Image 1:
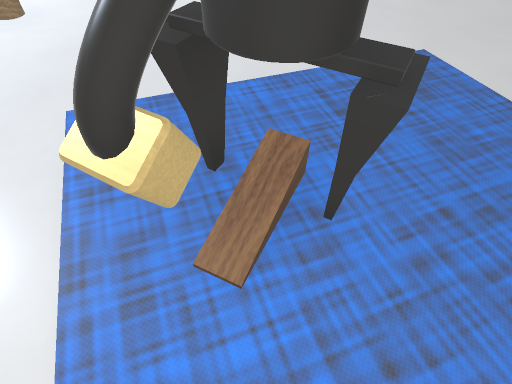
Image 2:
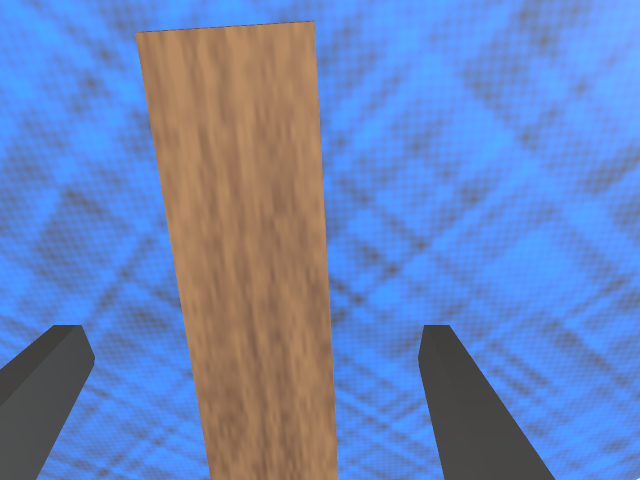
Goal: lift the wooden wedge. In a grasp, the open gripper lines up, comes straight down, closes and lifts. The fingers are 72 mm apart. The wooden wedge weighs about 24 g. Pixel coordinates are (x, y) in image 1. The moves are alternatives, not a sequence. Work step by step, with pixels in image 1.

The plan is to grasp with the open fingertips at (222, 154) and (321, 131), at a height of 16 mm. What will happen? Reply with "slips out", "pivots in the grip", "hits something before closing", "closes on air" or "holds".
Way in: clear.
The fingers overlap it by 12 mm from their tips.
They meet a corner or a slope.
That's too steep for friction to hold.
Answer: slips out

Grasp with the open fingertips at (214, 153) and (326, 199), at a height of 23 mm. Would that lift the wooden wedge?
Way in: clear.
Between the pads: nothing. They close 3 mm short of it.
Answer: No

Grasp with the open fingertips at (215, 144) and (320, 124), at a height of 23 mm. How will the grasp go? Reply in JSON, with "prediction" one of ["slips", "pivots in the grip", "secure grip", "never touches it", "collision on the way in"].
Way in: clear.
The fingers overlap it by 4 mm from their tips.
They meet a corner or a slope.
That's too steep for friction to hold.
Answer: {"prediction": "slips"}

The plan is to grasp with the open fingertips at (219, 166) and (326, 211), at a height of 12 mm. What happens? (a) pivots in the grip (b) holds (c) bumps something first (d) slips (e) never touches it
Way in: clear.
The fingers overlap it by 9 mm from their tips.
Width at the pads: 28 mm
Once gripped, the pads press on it head-on.
Weight: about 24 g
Center of mass: (265, 189), 1 mm horizontally from the middle of where it's gripped
The pads can hold that.
Answer: b

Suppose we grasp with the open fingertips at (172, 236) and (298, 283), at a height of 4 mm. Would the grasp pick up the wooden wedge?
Way in: clear.
The fingers overlap it by 4 mm from their tips.
Width at the pads: 28 mm
Once gripped, the pads press on it head-on.
Weight: about 24 g
Center of mass: (265, 189), 48 mm horizontally from the middle of where it's gripped
The pads can hold that.
Answer: Yes

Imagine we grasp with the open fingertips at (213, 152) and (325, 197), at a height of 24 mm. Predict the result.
Way in: clear.
Between the pads: nothing. They close 4 mm short of it.
Answer: The fingers miss it, and close on air.

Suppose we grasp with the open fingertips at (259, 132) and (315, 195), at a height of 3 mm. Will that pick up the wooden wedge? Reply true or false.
Way in: clear.
The fingers overlap it by 24 mm from their tips.
They meet a corner or a slope.
That's too steep for friction to hold.
Answer: false
